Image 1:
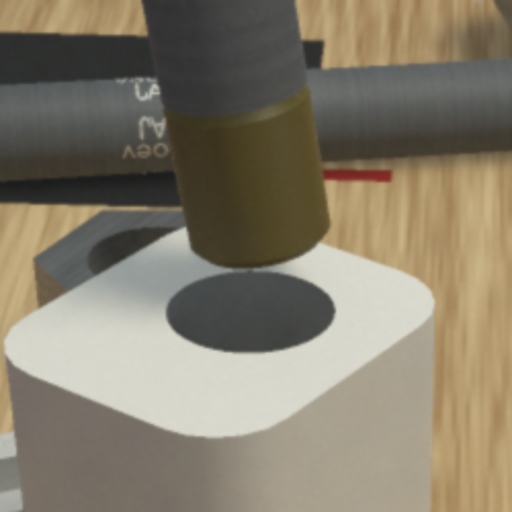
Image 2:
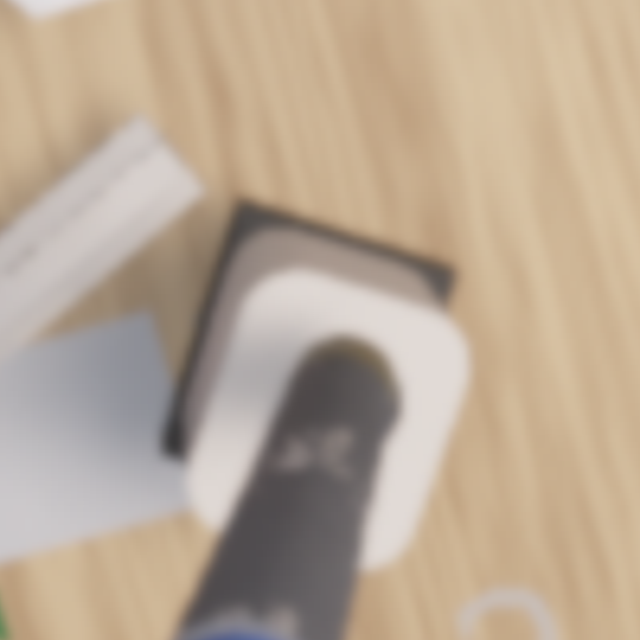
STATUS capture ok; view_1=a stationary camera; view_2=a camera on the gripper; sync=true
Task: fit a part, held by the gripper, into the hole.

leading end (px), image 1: (261, 243)
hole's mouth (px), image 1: (250, 311)
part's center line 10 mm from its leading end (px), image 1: (243, 138)
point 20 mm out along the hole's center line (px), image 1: (243, 103)
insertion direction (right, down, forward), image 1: [-0.02, 0.77, 0.63]
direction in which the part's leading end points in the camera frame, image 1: [0.12, 0.81, 0.58]
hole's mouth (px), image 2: (342, 404)
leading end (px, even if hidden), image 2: (345, 384)
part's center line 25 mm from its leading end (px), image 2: (330, 428)
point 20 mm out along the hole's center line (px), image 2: (357, 443)
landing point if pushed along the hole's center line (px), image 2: (341, 375)
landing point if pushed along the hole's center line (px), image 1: (263, 292)
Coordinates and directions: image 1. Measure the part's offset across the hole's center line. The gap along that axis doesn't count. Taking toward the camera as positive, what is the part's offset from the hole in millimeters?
-3.5 mm
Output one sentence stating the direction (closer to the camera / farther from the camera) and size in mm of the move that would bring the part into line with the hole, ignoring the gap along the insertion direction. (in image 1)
Move it 3.5 mm closer to the camera.
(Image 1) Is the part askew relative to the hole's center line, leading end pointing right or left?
right
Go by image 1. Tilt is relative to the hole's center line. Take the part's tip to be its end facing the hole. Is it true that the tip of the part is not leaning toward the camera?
No
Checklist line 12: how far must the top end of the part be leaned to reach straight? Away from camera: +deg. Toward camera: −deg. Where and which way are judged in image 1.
-4°
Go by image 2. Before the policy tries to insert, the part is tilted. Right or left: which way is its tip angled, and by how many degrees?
Right, 9 degrees
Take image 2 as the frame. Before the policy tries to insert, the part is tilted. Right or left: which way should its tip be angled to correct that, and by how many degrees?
Left, 9 degrees
